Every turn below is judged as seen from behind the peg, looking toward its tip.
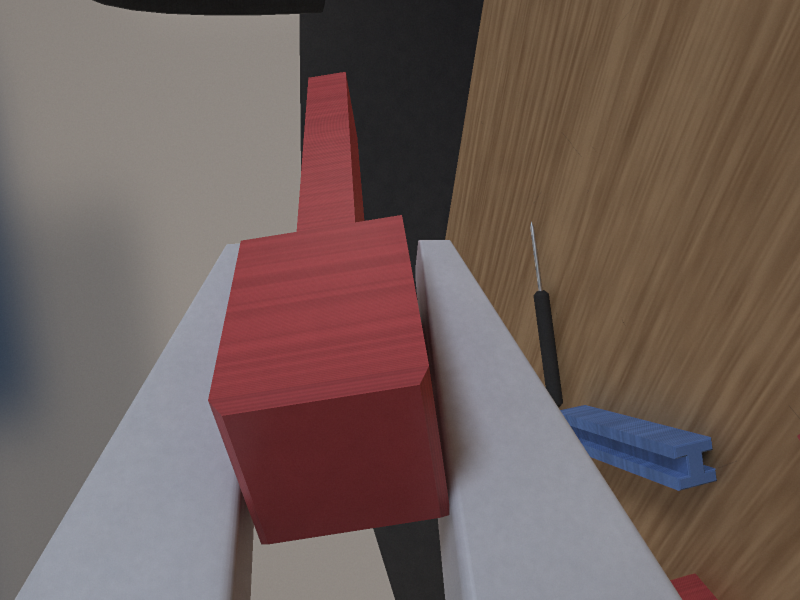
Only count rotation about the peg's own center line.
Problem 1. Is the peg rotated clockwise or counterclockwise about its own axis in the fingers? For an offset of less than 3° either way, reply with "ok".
Counterclockwise
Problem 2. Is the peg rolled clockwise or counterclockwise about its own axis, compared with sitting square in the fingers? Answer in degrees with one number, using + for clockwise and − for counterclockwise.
-9.1
